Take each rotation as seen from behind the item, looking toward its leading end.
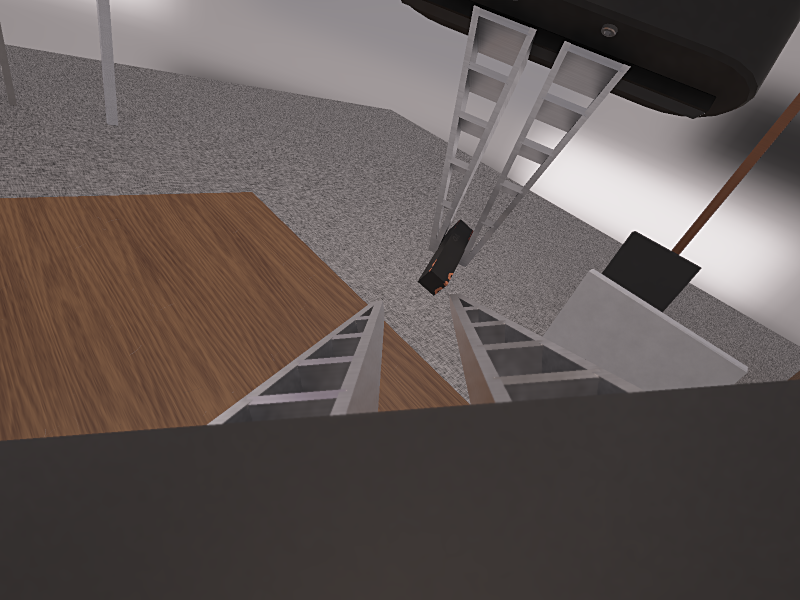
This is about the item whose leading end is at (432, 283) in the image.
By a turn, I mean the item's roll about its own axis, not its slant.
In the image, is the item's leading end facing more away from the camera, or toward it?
Toward

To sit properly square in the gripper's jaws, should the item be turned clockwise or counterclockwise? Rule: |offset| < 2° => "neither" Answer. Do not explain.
Clockwise

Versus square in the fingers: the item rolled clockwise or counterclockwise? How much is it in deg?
20.8° counterclockwise
